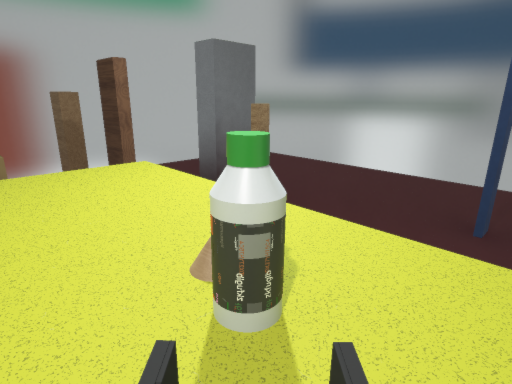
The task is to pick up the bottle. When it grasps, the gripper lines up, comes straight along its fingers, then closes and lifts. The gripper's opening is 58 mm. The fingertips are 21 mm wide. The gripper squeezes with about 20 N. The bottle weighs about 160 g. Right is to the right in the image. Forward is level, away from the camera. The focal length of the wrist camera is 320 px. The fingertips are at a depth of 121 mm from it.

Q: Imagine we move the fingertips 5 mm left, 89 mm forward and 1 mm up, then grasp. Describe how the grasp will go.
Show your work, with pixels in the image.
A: Open fingertips: [202, 252] and [292, 253]
Their height above the table: 56 mm
Way in: clear.
The fingers overlap it by 6 mm from their tips.
They meet a corner or a slope.
That's too steep for friction to hold.
Answer: It slips out as the fingers close.

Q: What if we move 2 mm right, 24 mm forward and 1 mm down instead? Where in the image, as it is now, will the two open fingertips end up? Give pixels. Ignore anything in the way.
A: [195, 323] and [323, 324]

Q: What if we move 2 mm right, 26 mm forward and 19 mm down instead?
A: [198, 351] and [320, 353]

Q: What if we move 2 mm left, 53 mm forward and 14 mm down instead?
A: [197, 308] and [302, 309]

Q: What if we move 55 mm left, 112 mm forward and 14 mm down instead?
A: [139, 255] and [218, 256]

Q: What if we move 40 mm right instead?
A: [282, 363] and [435, 365]

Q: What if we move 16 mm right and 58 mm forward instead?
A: [231, 279] and [336, 280]

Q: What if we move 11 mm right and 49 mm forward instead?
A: [221, 288] and [331, 289]
